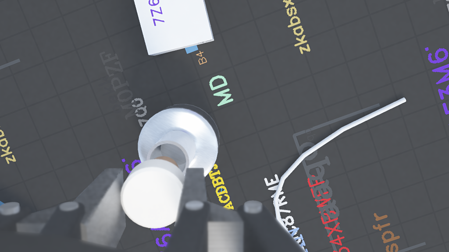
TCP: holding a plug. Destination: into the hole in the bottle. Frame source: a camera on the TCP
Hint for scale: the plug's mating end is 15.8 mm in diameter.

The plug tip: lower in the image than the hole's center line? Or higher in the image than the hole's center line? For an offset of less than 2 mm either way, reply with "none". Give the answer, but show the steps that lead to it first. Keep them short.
Tip at (163, 171), hole at (167, 161)
Gap along the axis ≈ 22.5 mm
Pushed straight in, it lands at (171, 159)
Its miss has a component of 2.5 px up in the image
Scale that way ≈ 2.17 px/mm
Offset = 2.5 / 2.17 = 1.2 mm
Answer: none
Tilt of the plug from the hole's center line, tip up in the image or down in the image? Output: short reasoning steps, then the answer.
Tip at (163, 171)
20 mm back along its center line: (156, 189)
If it were straight, that would be at (154, 184)
The difference has a component of 4.6 px down in the image
At about 2.72 px/mm, that's 4.6 / 2.72 = 1.7 mm
Its rear end leans asin(1.7 / 20) = 5° that way, so its tip points up in the image
Answer: up
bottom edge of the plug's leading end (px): (164, 185)
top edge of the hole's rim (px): (167, 143)
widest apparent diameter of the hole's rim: 37 px
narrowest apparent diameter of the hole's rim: 35 px
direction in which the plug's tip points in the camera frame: [-0.01, -0.22, 0.97]
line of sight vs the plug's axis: 20 degrees
